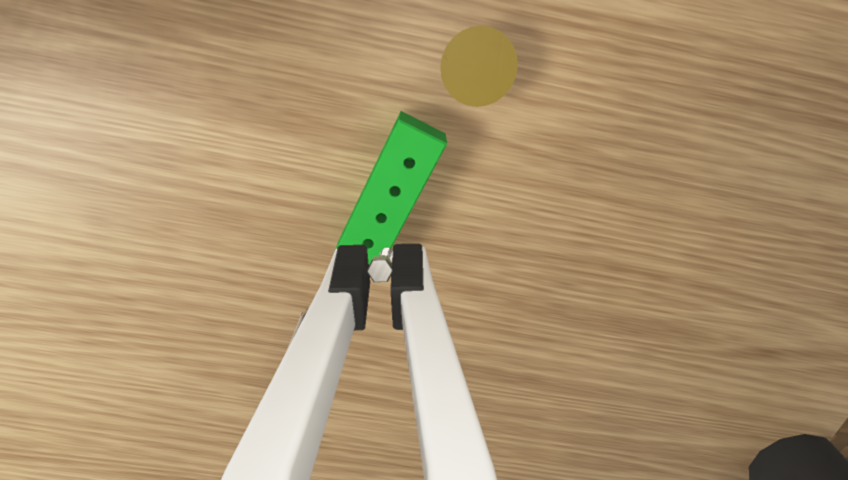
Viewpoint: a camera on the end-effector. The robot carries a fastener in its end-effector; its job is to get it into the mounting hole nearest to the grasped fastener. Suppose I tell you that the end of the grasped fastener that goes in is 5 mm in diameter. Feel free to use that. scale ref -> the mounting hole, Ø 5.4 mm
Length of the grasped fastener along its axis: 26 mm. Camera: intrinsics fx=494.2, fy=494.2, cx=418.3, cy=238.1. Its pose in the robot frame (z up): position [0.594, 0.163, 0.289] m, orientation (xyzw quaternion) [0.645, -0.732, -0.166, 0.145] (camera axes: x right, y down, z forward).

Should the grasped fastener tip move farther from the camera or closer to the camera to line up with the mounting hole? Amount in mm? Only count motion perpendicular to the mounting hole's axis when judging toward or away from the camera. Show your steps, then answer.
Tip at (387, 254), mounting hole at (395, 191)
Gap along the axis ≈ 61.6 mm
Pushed straight in, it lands at (394, 196)
Its miss has a component of 4.5 px farther from the camera
Scale that way ≈ 1.93 px/mm
Offset = 4.5 / 1.93 = 2.3 mm
=> closer, 2.3 mm

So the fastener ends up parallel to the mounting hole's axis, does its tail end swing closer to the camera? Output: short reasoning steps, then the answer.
If it were straight, the fastener would be seen about 28° from end-on
It's seen about 13° from end-on
Its tail end leans 28 - 13 = 15° closer to the camera, so its tip points farther from the camera
=> no

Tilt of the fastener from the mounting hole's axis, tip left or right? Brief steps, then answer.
Tip at (387, 254)
20 mm back along its center line: (381, 266)
If it were straight, that would be at (383, 281)
The difference has a component of 3.7 px left
At about 2.98 px/mm, that's 3.7 / 2.98 = 1.2 mm
Its tail end leans asin(1.2 / 20) = 3° that way, so its tip points right
=> right

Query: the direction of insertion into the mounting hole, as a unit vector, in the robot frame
[0.00, 0.00, -1.00]

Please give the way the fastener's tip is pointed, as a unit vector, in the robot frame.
[-0.27, 0.01, -0.96]
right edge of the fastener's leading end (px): (393, 255)
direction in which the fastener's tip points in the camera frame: [0.03, -0.17, 0.98]
